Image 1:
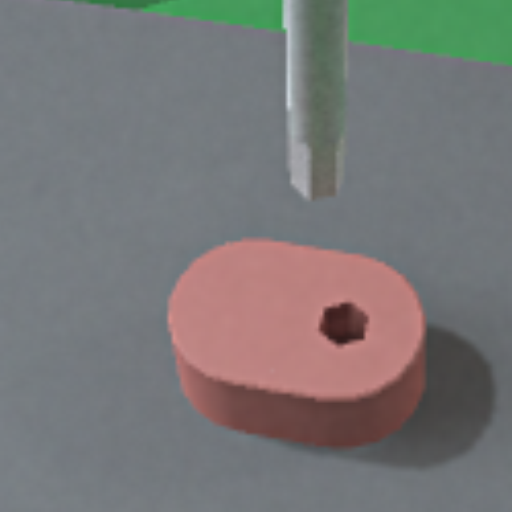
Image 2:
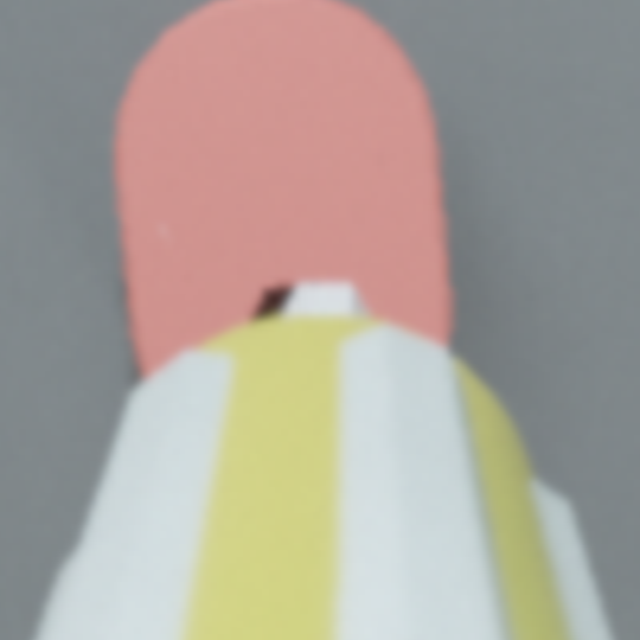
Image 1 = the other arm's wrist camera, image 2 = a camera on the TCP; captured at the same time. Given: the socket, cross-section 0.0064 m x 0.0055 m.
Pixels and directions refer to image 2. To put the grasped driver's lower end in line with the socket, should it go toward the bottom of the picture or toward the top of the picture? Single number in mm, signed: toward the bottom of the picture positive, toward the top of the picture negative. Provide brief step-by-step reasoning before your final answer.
Tip at [326, 331], socket at [294, 328]
Gap along the axis ≈ 25.0 mm
Pushed straight in, it lands at [326, 282]
Its miss has a component of 46.0 px toward the top of the picture
Scale that way ≈ 15.66 px/mm
Offset = 46.0 / 15.66 = 2.9 mm
So: 2.9

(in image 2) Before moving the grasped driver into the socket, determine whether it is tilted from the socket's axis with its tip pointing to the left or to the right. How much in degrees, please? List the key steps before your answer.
Tip at [326, 331]
50 mm back along its center line: [319, 529]
If it were straight, that would be at [324, 481]
The difference has a component of 4.9 px to the left
At about 24.3 px/mm, that's 4.9 / 24.3 = 0.2 mm
Its back end leans asin(0.2 / 50) = 0° that way
So: 0 deg

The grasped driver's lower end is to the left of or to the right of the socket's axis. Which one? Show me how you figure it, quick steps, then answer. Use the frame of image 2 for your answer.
Tip at [326, 331], socket at [294, 328]
Gap along the axis ≈ 25.0 mm
Pushed straight in, it lands at [326, 282]
Its miss has a component of 32.4 px to the right
Scale that way ≈ 15.77 px/mm
Offset = 32.4 / 15.77 = 2.1 mm
So: Right

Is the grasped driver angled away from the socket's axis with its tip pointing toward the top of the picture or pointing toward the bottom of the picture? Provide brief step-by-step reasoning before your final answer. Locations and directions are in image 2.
Tip at [326, 331]
50 mm back along its center line: [319, 529]
If it were straight, that would be at [324, 481]
The difference has a component of 48.2 px toward the bottom of the picture
At about 23.95 px/mm, that's 48.2 / 23.95 = 2.0 mm
Its back end leans asin(2.0 / 50) = 2° that way, so its tip points toward the top of the picture
So: Up

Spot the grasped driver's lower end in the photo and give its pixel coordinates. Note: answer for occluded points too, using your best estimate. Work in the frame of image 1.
[317, 180]

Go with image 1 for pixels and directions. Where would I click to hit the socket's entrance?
[343, 323]

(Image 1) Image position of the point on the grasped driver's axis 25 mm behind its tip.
[316, 31]

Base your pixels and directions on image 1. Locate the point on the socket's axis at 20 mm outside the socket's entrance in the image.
[338, 228]

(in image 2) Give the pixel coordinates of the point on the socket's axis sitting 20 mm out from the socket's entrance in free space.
[290, 371]

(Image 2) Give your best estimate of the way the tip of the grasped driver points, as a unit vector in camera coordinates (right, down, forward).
[0.03, -0.16, 0.99]

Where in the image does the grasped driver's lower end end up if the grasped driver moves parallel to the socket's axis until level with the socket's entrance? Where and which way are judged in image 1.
[325, 303]
